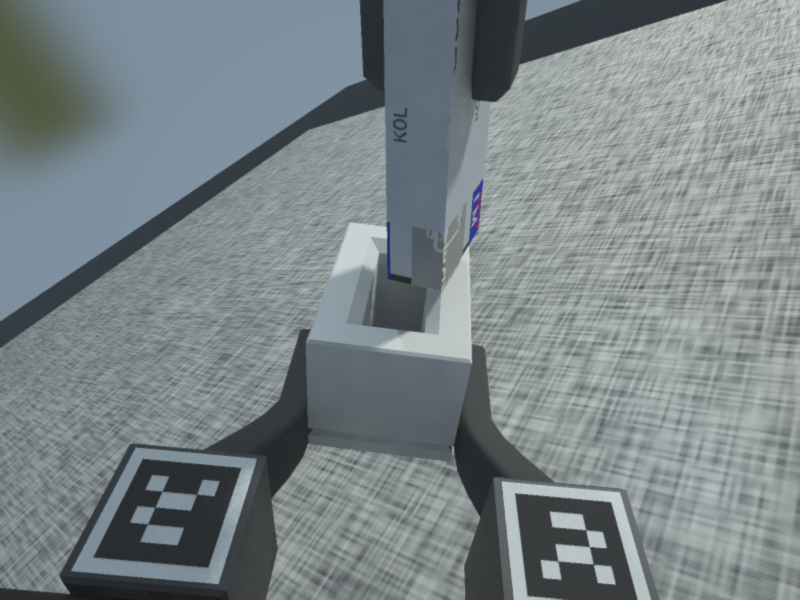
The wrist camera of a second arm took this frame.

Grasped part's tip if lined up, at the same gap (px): (402, 257)

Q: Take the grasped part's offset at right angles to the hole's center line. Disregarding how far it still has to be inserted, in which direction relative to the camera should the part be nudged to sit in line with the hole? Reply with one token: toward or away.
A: toward

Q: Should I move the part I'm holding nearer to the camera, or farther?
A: I should move it nearer.

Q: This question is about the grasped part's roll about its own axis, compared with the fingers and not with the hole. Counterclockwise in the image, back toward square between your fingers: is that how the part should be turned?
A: Yes
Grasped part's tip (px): (436, 252)
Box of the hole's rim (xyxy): [361, 243, 432, 324]
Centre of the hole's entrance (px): (400, 279)
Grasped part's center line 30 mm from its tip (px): (445, 56)
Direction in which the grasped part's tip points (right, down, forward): [-0.01, 0.82, 0.58]

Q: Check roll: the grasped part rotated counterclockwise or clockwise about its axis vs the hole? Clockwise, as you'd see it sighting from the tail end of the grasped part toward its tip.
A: Clockwise
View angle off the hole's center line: 55.9°
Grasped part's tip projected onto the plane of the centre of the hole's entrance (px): (433, 274)
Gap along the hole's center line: 4.4 mm
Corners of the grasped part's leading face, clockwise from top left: (432, 221), (478, 229), (441, 291), (387, 279)

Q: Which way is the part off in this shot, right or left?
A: It's off to the right.
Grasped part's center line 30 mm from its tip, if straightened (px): (464, 58)
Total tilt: 4.9°
